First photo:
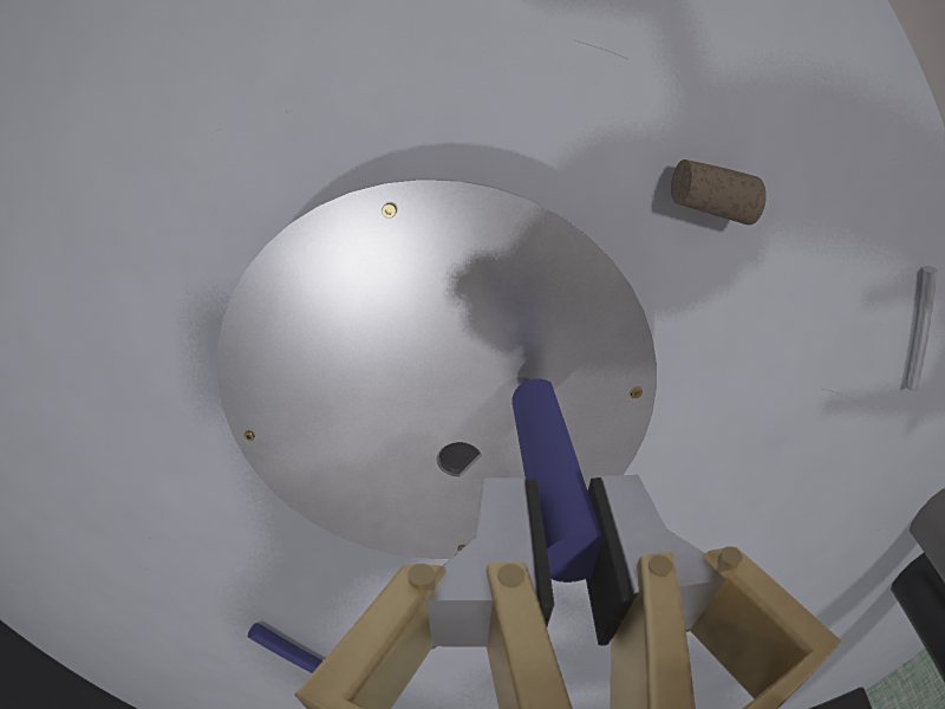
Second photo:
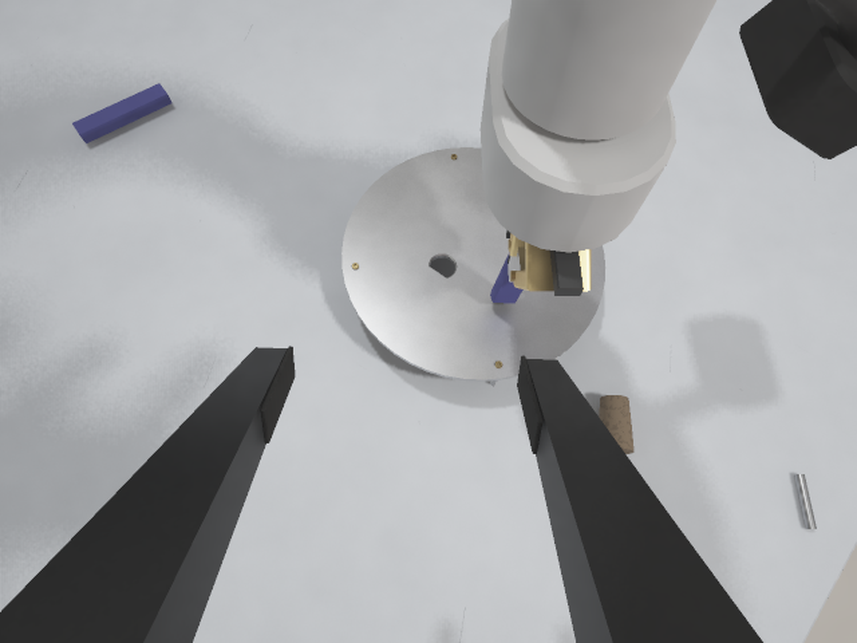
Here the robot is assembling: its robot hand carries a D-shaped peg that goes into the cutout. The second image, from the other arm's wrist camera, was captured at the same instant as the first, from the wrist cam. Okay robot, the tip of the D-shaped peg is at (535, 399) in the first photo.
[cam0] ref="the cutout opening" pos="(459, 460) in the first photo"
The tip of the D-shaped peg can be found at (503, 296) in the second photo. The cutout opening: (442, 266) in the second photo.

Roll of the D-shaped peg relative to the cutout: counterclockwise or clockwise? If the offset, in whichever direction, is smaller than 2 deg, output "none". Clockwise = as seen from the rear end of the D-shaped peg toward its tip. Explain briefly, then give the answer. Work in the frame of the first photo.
Across its tip, its midline runs from (517, 399) to (554, 399)
Matched to the cutout, that would run from (521, 390) to (549, 409)
So it's rolled about 36° counterclockwise
Final answer: counterclockwise
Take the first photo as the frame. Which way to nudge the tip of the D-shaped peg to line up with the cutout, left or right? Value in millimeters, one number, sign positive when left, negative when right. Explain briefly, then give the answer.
Tip at (535, 399), cutout at (459, 460)
Gap along the axis ≈ 10.0 mm
Pushed straight in, it lands at (532, 383)
Its miss has a component of 78.9 px right
Scale that way ≈ 2.88 px/mm
Offset = 78.9 / 2.88 = 27.4 mm
Final answer: +27.4
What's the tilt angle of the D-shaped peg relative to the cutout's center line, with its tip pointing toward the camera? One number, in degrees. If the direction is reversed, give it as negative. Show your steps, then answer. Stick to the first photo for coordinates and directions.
Tip at (535, 399)
50 mm back along its center line: (564, 510)
If it were straight, that would be at (561, 518)
The difference has a component of 7.8 px toward the camera
At about 2.9 px/mm, that's 7.8 / 2.9 = 2.7 mm
Its rear end leans asin(2.7 / 50) = 3° that way, so its tip points away from the camera
Final answer: -3
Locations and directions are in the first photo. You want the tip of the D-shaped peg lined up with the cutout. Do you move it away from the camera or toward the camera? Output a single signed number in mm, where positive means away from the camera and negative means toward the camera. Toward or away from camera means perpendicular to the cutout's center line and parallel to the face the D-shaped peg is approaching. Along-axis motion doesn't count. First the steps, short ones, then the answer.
The first photo: tip at (535, 399), cutout at (459, 460)
The second photo: tip at (503, 296), cutout at (442, 266)
Let g be the gap along the axis, d the offset away from the first photo's camera, and s the offset to the right in the first photo
s ≈ 27.4 mm
In the first photo it looks -18.9 mm out along the axis: 0.65 g + 0.75 d - 0.09 s = -18.9
In the second photo it looks 36.1 mm across the axis (right is positive): -0.97 d + 0.24 s = 36.1
Solving: g = 9.8 mm, d = -30.4 mm
Final answer: +30.4
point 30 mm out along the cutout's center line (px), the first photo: (459, 520)
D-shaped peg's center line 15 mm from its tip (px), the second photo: (509, 284)
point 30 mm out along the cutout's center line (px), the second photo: (446, 239)
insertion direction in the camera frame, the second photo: [-0.04, 0.39, 0.92]
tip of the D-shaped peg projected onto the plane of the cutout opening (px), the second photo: (500, 303)
